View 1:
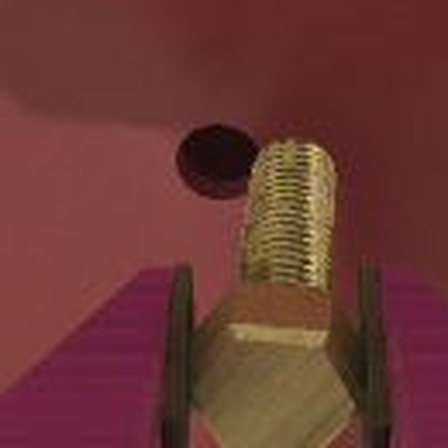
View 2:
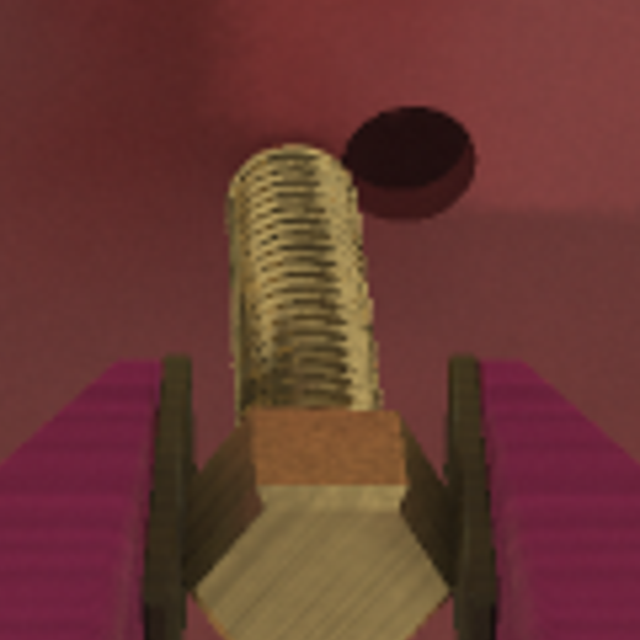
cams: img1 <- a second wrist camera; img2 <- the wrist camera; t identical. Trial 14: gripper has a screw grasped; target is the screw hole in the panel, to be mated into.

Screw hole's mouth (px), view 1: (219, 163)
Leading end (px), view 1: (293, 172)
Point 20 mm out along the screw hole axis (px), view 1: (196, 283)
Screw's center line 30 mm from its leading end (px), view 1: (276, 369)
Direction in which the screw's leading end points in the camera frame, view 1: [0.06, -0.63, 0.78]
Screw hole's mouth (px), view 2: (408, 165)
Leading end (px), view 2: (291, 196)
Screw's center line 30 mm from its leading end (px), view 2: (319, 538)
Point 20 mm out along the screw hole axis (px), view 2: (442, 367)
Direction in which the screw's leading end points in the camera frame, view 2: [-0.06, -0.69, 0.72]
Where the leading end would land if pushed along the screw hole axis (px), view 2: (289, 176)
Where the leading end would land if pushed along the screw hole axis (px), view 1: (295, 160)

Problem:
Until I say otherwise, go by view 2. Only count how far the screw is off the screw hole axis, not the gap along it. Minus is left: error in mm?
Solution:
-7.3 mm

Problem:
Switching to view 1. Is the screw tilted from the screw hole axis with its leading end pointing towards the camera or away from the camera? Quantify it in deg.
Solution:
Away, 0.7°

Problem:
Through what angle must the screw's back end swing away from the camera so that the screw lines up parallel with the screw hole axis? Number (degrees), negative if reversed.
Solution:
0.7

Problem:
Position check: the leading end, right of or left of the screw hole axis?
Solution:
Right

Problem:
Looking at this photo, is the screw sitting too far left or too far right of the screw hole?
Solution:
It's sitting too far right.
